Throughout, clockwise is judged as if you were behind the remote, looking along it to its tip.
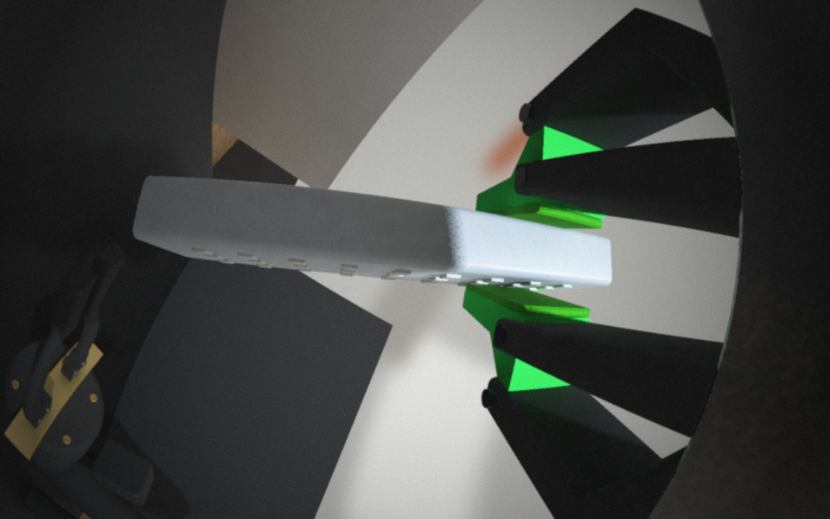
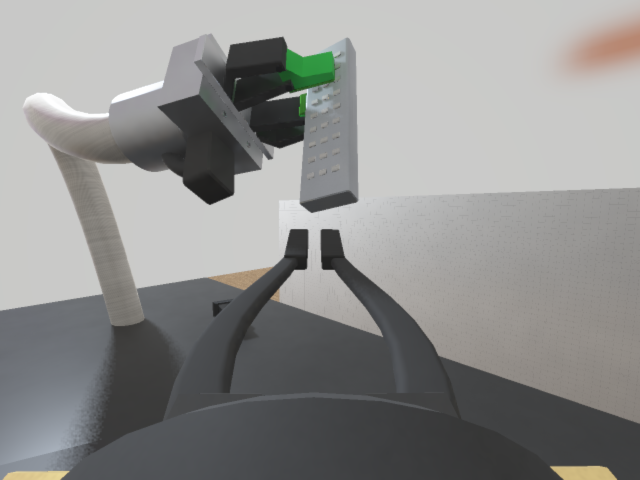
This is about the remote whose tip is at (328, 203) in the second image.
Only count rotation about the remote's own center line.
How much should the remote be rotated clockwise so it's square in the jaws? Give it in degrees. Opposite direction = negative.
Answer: -12
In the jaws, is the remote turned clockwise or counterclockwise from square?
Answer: Clockwise
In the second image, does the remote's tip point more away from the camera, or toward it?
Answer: Toward
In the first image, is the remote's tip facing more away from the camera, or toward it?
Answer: Away
